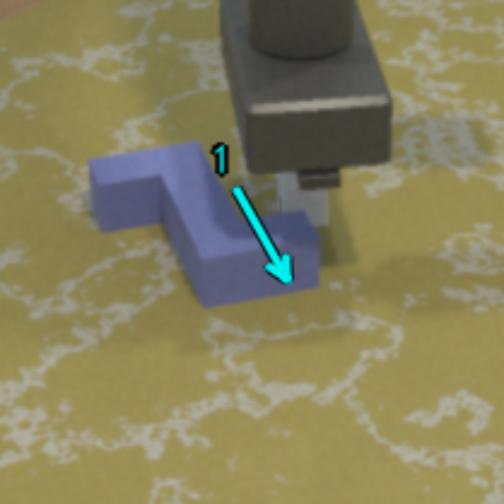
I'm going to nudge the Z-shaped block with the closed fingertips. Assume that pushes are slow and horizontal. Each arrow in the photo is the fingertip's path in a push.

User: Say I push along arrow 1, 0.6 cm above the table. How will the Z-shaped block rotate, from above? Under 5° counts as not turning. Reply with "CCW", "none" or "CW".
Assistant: CW
